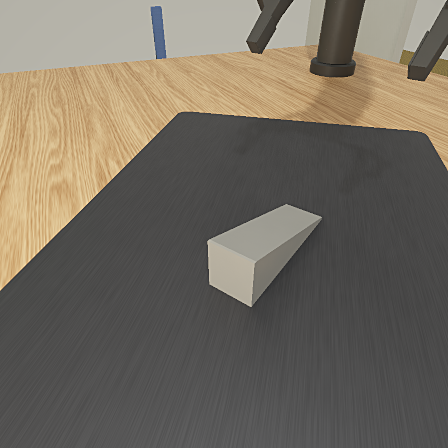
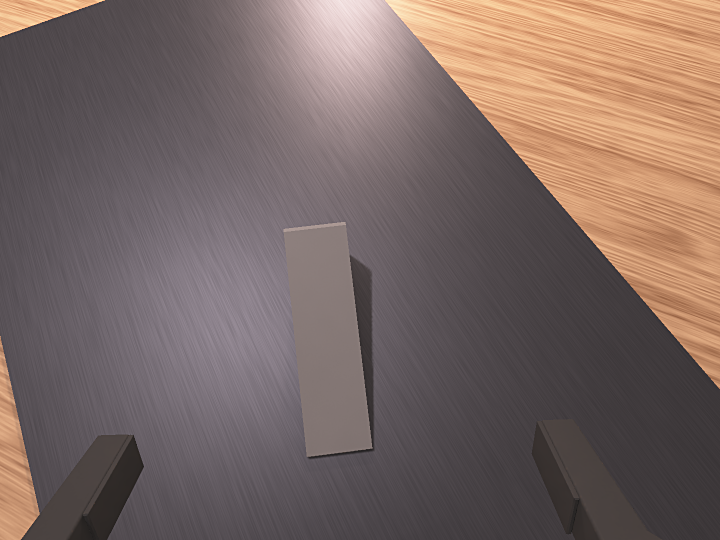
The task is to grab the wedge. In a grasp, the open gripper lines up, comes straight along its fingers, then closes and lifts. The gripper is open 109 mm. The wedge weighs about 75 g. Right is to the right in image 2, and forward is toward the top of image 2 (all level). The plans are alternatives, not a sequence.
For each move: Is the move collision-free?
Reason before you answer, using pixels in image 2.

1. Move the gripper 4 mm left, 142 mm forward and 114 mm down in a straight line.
Path of the gripper's tip: (335, 443) to (347, 215)
Height above the table: 124 mm to 10 mm
Nothing is in the way.
Answer: Yes

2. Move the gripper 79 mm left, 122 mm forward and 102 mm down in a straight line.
Path of the gripper's tip: (335, 443) to (218, 236)
Height above the table: 124 mm to 22 mm
After 151 mm, a finger hits the wedge at (332, 258).
Answer: No

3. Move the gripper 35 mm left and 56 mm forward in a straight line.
Path of the gripper's tip: (335, 443) to (233, 262)
Height above the table: 124 mm to 124 mm
Nothing is in the way.
Answer: Yes
